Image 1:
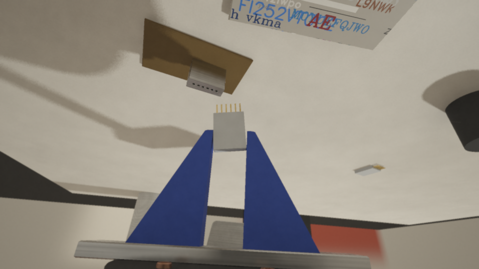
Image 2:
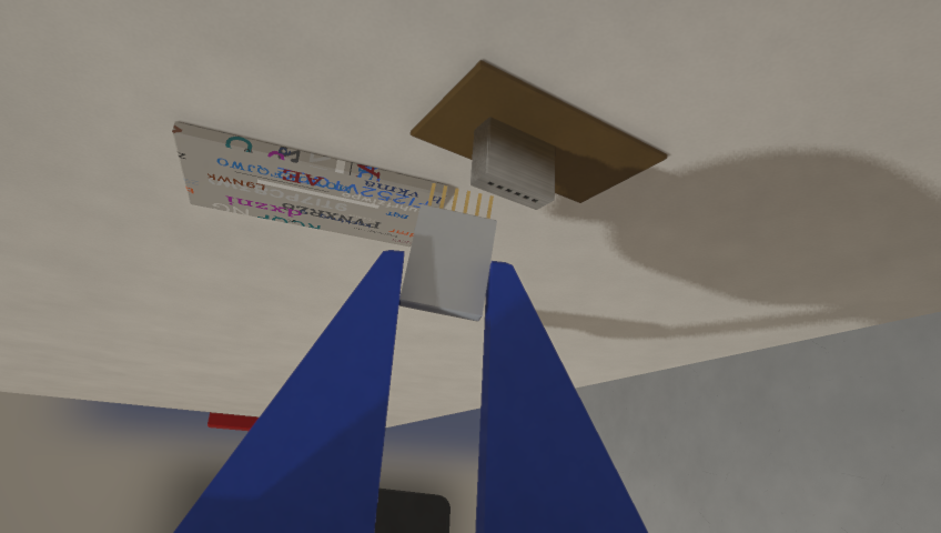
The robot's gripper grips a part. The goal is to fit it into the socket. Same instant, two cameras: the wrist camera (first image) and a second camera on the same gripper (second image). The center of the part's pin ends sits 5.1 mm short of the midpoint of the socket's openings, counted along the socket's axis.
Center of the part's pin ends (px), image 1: (228, 104)
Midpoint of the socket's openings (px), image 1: (205, 87)
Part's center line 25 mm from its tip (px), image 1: (230, 145)
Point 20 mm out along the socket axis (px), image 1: (200, 118)
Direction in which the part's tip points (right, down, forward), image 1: [-0.06, -0.89, 0.46]
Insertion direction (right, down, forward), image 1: [0.04, -0.87, 0.49]
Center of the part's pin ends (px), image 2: (462, 190)
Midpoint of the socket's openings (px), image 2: (513, 192)
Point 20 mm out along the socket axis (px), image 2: (509, 273)
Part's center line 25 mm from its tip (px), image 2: (442, 297)
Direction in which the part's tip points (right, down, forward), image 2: [0.16, -0.90, 0.40]
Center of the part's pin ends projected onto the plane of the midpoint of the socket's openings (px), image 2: (464, 169)
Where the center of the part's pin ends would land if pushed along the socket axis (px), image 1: (229, 97)
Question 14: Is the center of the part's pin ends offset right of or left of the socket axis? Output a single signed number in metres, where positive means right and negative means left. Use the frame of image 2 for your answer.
-0.0112
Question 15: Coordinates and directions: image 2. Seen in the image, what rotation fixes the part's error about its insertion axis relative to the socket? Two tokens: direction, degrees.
clockwise 25
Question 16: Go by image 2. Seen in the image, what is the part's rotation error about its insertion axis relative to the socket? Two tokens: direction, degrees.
anticlockwise 25
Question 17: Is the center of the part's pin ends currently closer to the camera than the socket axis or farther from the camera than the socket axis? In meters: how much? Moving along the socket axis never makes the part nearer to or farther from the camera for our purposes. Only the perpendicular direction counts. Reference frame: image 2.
Closer, 0.0090 m
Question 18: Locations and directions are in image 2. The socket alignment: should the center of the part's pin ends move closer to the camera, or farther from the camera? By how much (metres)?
Farther, 0.0090 m
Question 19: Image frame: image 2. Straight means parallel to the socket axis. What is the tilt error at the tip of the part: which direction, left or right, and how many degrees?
Right, 5°
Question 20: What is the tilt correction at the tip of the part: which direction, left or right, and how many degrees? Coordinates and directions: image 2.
Left, 5°
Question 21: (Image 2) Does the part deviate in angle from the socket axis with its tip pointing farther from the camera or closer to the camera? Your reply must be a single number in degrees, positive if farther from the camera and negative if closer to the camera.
3
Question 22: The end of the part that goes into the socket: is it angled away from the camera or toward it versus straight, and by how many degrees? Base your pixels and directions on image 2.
Away from the camera, 3°
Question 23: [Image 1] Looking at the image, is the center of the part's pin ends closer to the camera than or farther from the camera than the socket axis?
Farther
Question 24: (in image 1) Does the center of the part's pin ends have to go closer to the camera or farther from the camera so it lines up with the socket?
Closer
